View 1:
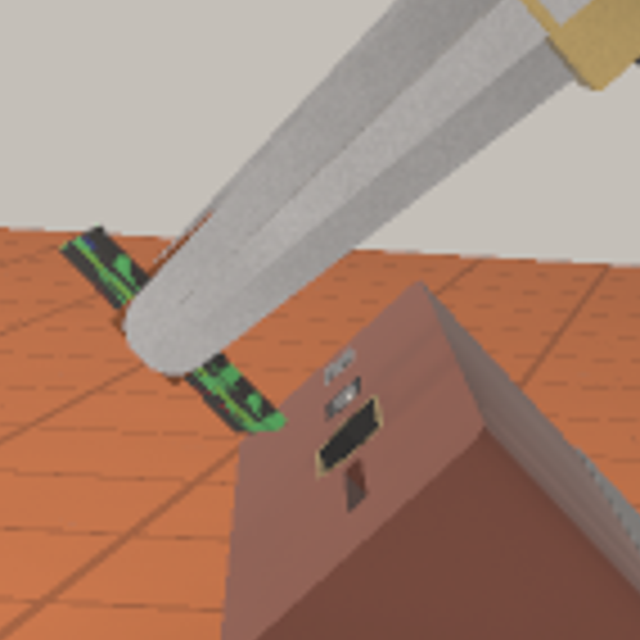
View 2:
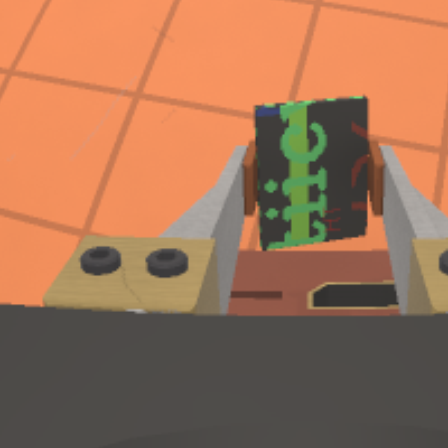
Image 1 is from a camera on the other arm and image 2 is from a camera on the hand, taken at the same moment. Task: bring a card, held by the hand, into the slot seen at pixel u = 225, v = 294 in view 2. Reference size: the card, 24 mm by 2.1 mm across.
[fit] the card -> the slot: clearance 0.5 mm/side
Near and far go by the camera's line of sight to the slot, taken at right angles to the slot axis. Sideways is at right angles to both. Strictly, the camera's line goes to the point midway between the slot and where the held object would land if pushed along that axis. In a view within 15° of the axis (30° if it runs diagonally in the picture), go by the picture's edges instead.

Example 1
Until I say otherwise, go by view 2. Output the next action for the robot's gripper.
Turn the card 17° clockwise, as seen from its tail end. Shift the card 0.0199 m left and 0.0047 m towards the camera. Then guide it straight in.
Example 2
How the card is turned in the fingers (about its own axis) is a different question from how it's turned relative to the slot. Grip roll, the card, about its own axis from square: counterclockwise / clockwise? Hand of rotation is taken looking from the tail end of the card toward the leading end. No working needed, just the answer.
counterclockwise
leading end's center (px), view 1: (261, 427)
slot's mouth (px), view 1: (355, 483)
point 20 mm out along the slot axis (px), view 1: (237, 363)
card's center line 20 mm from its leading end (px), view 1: (148, 311)
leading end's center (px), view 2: (314, 241)
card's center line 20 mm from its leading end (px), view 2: (312, 156)
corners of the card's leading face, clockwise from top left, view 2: (260, 247), (363, 232), (366, 236), (262, 251)
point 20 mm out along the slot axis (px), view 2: (220, 211)
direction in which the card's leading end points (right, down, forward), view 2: [0.01, 0.95, 0.30]
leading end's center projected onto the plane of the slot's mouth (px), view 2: (314, 281)
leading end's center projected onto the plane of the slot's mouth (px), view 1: (316, 484)
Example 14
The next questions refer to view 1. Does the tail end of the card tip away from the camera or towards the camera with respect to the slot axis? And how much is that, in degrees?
1° towards
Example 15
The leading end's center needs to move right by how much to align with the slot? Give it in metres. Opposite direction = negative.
+0.0035
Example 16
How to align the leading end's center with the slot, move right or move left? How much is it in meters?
0.0035 m right
